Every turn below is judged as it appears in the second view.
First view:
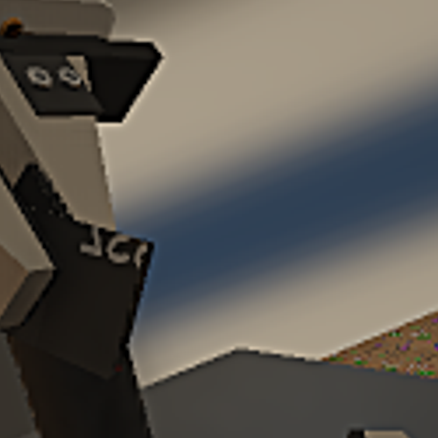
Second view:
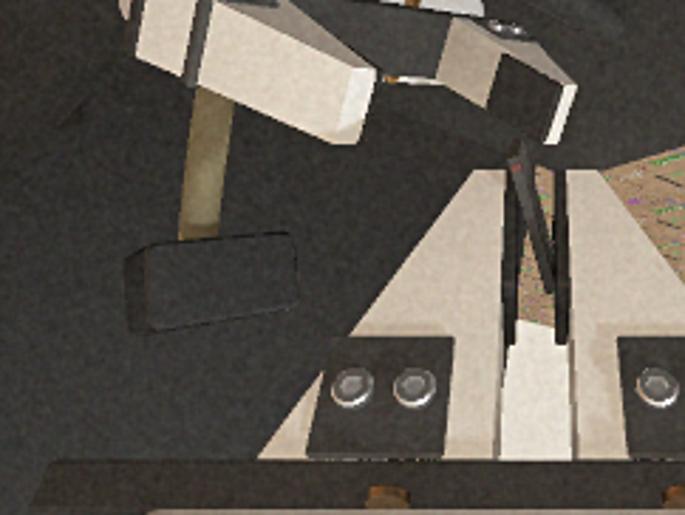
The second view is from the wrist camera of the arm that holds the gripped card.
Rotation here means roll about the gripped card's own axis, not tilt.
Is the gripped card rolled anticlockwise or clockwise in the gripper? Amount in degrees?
16° anticlockwise
